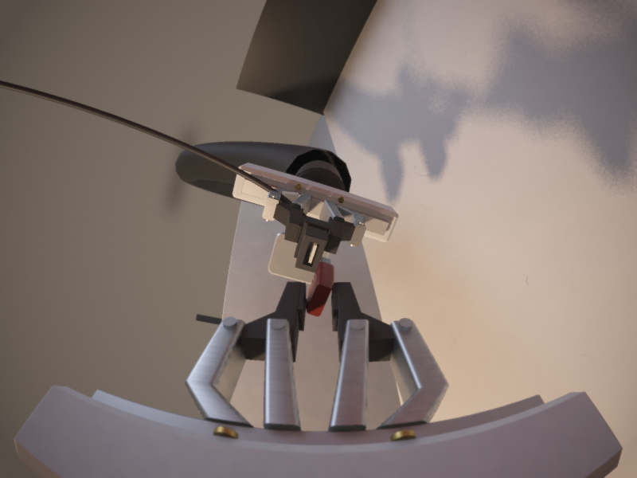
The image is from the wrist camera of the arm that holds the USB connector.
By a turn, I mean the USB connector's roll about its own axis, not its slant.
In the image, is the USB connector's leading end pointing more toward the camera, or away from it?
Away

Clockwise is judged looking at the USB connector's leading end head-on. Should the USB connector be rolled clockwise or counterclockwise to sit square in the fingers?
Clockwise
